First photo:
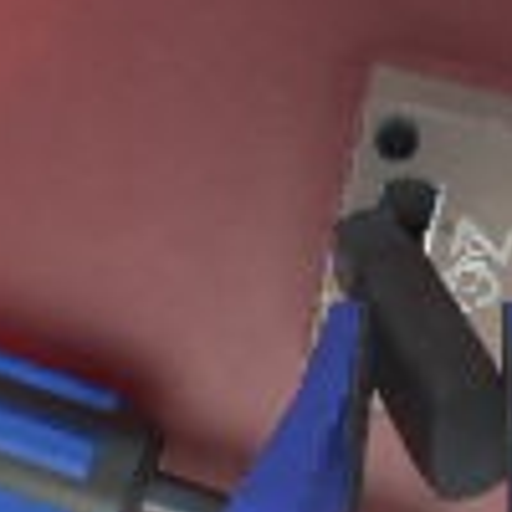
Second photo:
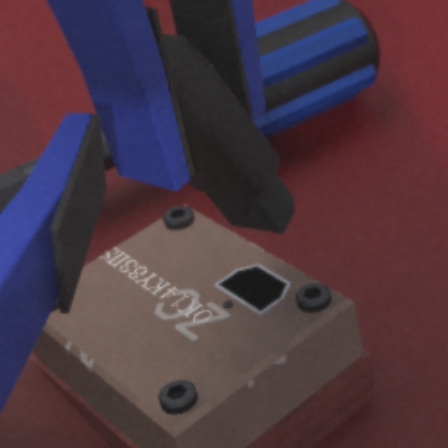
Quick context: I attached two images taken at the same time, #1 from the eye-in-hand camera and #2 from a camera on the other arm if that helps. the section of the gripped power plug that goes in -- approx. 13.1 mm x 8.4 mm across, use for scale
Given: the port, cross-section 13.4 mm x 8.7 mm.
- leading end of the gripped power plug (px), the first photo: (360, 247)
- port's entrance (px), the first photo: (403, 218)
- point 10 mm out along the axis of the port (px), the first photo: (400, 245)
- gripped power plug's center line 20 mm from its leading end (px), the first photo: (402, 322)
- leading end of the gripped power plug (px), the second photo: (267, 212)
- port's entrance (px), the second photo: (255, 286)
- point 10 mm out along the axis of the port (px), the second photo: (246, 247)
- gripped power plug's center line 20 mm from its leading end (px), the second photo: (218, 150)
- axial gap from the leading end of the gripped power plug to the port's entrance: 15.0 mm
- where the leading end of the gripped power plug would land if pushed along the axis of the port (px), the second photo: (279, 272)
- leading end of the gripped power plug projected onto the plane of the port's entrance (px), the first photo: (366, 205)

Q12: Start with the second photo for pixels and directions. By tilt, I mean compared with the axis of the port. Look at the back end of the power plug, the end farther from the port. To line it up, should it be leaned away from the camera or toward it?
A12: Away

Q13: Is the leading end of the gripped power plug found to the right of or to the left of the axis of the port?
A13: right

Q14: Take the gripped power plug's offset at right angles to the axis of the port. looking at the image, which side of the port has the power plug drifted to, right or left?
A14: right

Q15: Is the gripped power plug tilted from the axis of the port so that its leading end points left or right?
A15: right

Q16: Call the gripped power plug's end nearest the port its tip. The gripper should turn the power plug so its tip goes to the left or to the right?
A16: So the tip goes to the left.

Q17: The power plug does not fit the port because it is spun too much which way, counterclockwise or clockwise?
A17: counterclockwise

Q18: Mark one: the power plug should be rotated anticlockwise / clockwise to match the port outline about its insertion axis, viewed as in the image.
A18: clockwise

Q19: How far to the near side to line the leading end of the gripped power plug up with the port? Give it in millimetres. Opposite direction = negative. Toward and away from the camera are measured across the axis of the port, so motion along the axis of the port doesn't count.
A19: 2.8

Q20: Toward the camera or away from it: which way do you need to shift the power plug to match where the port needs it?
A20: Toward

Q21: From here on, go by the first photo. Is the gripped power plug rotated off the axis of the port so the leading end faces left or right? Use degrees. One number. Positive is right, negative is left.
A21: -21

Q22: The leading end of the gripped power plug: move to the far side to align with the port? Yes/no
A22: yes
